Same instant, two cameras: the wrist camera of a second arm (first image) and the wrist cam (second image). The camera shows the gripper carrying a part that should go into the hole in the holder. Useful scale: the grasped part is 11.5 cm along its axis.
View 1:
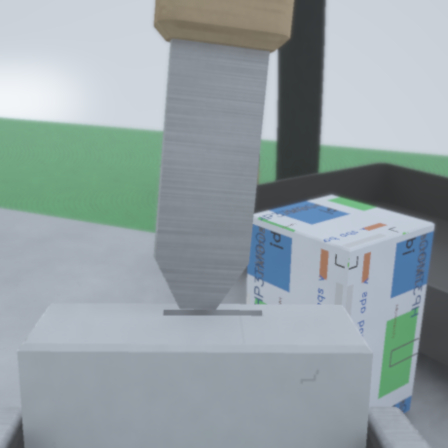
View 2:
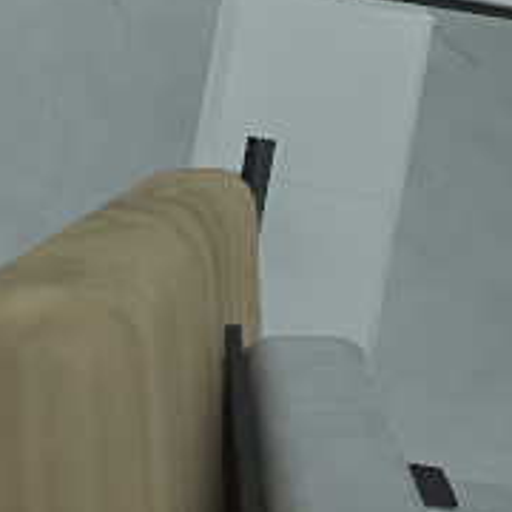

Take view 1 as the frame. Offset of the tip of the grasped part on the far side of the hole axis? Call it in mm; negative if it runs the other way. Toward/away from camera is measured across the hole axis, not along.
0
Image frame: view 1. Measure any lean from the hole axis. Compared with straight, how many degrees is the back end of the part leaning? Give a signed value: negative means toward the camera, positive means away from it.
+7°
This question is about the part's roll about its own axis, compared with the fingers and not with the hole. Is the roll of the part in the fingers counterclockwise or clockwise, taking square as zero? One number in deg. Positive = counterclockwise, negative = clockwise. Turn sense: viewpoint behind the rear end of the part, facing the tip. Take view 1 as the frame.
+4
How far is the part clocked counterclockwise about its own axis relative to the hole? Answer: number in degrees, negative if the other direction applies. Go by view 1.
+13
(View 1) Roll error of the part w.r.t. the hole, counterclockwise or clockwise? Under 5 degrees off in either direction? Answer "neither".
counterclockwise
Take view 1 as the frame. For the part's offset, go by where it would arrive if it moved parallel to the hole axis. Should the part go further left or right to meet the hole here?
right
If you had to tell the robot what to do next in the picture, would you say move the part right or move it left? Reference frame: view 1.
I'd say move it right.
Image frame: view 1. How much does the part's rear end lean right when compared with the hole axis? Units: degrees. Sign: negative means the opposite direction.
+5
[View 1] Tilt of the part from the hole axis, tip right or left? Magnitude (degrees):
5 degrees left
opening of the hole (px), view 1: (212, 312)
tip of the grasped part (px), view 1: (197, 308)
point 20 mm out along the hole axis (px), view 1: (213, 189)
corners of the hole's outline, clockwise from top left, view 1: (163, 309), (262, 310), (263, 315), (162, 315)
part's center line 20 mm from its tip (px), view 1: (208, 185)
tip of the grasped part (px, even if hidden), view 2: (239, 246)
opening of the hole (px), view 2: (247, 220)
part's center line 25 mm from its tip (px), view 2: (218, 278)
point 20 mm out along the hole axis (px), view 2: (255, 266)
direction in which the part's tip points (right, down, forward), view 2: [0.09, 0.07, 0.99]
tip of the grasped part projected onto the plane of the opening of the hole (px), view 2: (239, 245)
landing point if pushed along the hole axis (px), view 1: (197, 311)
